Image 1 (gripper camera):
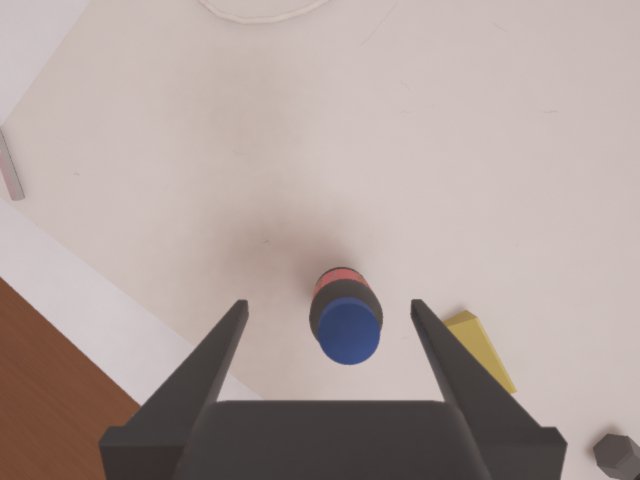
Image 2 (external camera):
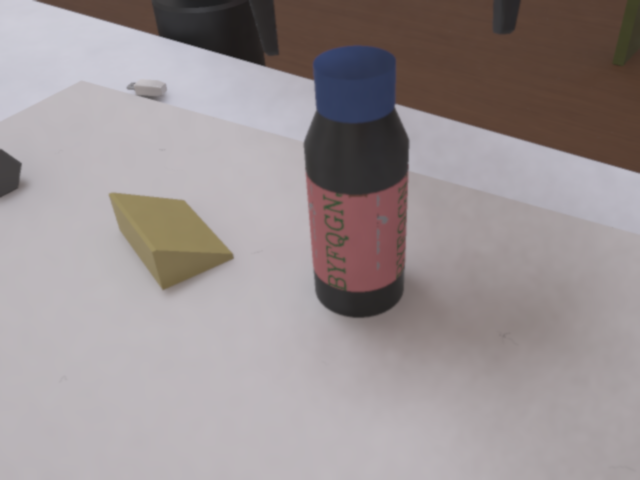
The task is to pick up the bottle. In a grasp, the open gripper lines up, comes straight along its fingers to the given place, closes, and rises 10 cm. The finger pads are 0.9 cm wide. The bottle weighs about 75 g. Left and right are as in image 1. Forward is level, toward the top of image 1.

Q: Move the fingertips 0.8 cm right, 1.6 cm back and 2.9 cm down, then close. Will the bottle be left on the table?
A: No
